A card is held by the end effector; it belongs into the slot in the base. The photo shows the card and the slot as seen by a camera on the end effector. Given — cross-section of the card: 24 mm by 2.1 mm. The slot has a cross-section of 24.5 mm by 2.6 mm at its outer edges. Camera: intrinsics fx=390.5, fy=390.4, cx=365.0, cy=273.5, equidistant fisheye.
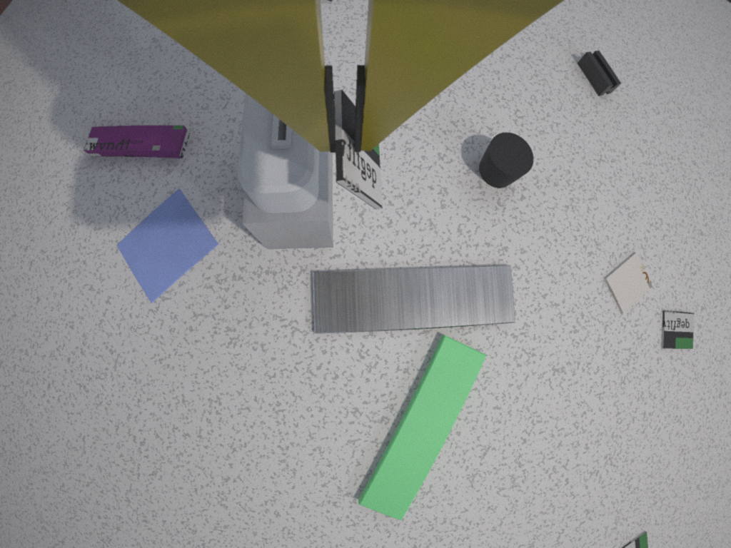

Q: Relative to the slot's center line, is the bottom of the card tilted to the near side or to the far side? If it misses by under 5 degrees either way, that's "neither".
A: neither

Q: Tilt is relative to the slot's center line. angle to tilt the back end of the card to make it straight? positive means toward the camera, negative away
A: -3°

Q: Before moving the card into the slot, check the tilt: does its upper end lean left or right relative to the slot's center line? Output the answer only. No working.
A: left

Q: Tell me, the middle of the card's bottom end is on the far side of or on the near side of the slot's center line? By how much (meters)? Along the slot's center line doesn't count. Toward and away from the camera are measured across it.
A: near side, 0.0287 m

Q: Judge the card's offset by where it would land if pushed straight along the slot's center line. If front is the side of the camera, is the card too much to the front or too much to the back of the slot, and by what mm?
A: Too much to the front, 28.7 mm.

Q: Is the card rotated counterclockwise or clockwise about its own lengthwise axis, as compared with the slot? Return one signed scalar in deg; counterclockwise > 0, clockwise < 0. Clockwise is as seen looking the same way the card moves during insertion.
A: 0
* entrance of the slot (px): (283, 108)
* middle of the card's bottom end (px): (377, 171)
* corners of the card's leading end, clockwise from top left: (372, 136), (378, 135), (382, 208), (376, 209)
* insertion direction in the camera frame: [-0.04, 0.14, 0.99]
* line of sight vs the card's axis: 24 degrees
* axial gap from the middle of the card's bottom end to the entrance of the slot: 0.0029 m
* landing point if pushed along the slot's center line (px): (376, 175)
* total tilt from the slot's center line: 21 degrees
